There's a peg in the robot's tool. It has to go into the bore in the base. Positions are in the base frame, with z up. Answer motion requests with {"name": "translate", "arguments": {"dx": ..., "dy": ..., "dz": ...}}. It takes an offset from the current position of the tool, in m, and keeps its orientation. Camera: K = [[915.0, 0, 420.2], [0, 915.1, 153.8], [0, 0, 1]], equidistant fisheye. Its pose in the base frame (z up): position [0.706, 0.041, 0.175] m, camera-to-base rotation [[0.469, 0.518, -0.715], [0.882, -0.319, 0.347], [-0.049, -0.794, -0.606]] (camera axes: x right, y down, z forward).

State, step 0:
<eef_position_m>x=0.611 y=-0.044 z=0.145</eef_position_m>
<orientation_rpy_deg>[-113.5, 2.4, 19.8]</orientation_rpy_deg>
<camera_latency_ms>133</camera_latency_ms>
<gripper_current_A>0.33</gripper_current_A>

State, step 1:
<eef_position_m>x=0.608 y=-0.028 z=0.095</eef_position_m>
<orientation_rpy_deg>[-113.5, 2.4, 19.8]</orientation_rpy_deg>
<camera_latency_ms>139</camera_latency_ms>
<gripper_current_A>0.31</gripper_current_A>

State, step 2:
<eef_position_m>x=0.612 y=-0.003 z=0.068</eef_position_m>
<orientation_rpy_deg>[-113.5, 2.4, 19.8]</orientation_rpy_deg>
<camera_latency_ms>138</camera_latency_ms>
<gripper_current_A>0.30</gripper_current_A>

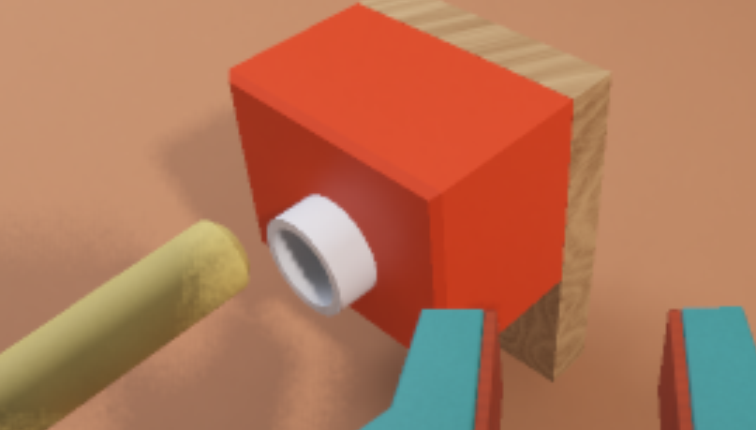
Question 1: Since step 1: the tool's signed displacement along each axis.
x=0.004 y=0.025 z=-0.027
